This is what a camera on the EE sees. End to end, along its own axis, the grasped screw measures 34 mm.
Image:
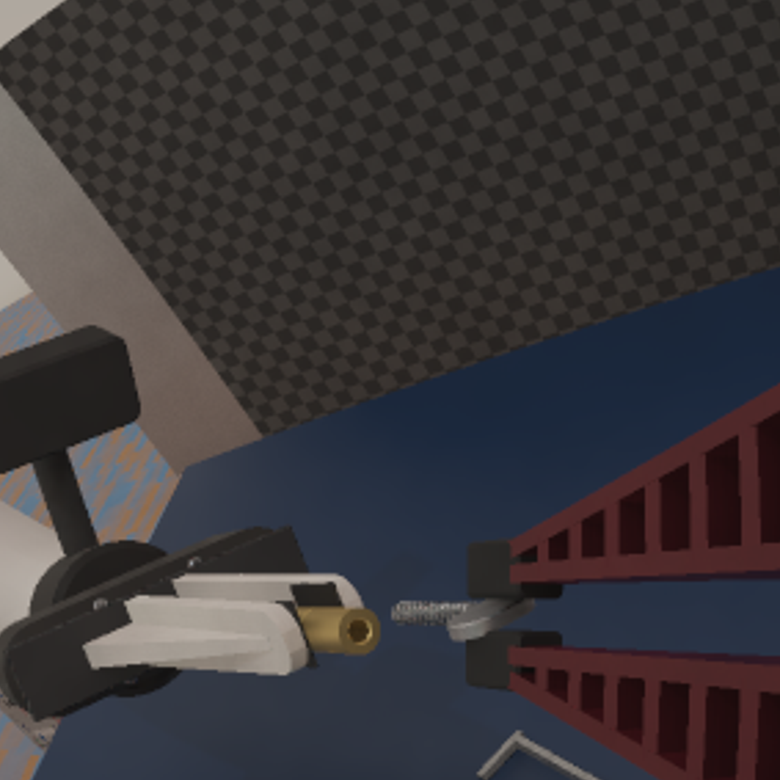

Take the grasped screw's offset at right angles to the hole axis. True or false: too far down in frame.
False
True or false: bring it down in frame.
True
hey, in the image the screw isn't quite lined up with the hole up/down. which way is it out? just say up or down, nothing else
up
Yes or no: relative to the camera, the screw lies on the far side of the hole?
No
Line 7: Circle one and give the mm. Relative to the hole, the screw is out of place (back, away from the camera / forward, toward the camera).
Forward, toward the camera, 3 mm
